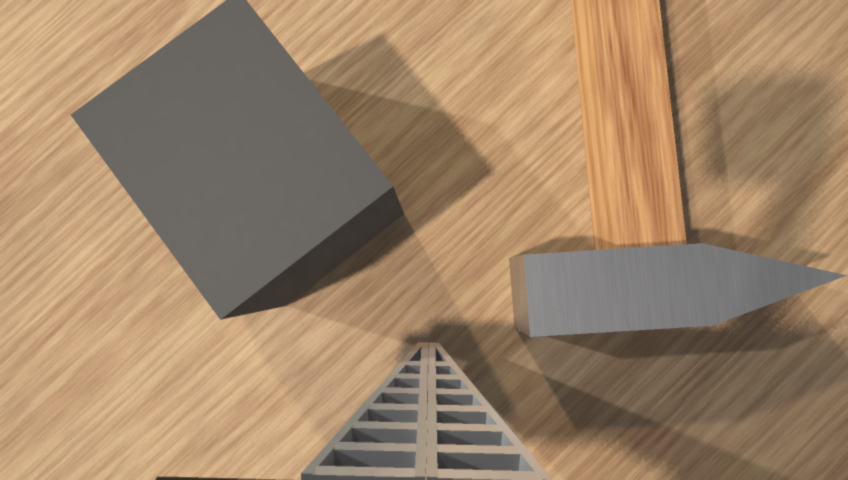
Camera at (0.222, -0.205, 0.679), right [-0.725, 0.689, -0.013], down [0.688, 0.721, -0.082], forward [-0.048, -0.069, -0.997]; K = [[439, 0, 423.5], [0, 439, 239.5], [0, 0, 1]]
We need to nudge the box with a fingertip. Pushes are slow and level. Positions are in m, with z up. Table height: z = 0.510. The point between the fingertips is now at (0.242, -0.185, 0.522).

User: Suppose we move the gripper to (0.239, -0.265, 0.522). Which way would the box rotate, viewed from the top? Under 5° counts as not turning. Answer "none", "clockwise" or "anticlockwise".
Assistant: none

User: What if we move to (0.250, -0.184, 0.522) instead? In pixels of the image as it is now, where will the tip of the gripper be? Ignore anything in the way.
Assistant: (412, 374)

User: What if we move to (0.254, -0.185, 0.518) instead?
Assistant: (404, 375)
